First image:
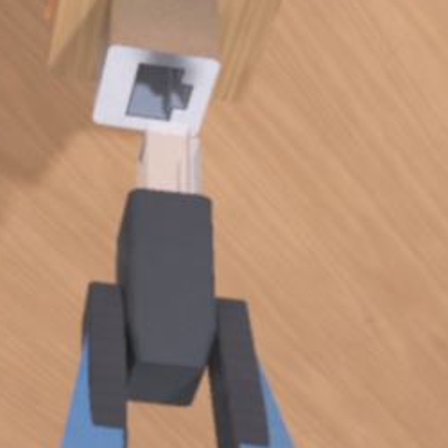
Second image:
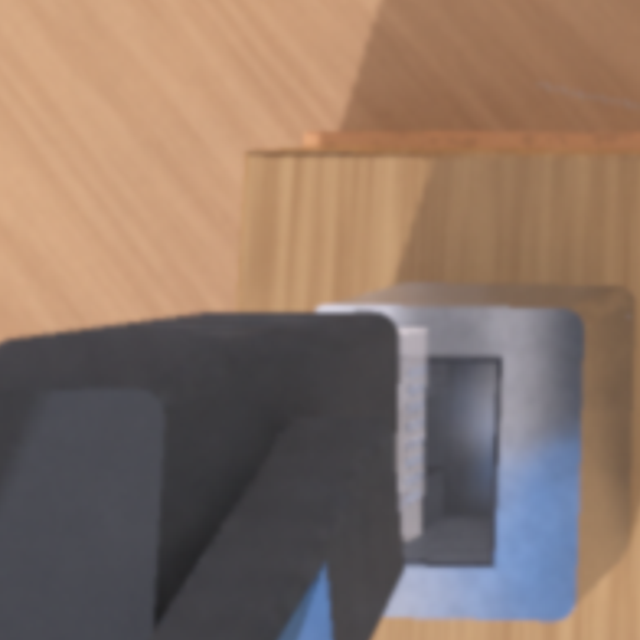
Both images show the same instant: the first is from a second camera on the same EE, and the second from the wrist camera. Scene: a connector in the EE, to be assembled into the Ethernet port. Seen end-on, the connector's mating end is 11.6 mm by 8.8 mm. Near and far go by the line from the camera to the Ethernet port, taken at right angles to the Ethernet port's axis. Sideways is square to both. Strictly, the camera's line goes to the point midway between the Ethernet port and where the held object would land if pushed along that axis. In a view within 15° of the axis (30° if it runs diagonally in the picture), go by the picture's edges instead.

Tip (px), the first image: (162, 143)
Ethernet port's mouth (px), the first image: (154, 92)
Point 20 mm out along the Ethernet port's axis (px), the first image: (151, 185)
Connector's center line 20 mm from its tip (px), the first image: (163, 245)
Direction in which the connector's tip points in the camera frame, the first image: [0.06, -0.75, 0.66]
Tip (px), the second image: (371, 430)
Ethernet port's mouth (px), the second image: (439, 460)
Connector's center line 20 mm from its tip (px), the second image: (250, 469)
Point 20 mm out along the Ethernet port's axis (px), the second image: (344, 516)
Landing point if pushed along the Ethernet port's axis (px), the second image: (409, 411)
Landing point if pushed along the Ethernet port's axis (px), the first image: (163, 106)
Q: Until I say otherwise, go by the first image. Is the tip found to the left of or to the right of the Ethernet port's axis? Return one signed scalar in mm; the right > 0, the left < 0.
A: +1.5
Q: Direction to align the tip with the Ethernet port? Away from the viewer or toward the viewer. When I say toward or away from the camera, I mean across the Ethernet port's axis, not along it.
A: Toward
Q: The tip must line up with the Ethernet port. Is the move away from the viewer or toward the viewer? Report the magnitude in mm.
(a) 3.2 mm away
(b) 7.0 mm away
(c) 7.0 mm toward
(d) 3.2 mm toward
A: d
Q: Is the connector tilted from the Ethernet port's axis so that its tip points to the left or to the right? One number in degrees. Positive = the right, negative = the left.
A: -1
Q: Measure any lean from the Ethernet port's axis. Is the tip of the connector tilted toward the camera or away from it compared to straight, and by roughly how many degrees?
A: Toward the camera, 2°
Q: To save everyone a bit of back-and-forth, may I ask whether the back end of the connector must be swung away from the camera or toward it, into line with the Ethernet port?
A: Toward
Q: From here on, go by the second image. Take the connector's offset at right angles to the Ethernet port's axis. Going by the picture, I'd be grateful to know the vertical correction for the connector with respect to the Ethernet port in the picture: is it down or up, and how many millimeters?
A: Down, 3.5 mm
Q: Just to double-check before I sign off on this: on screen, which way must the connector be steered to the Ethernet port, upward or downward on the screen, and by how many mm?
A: Downward, 3.5 mm
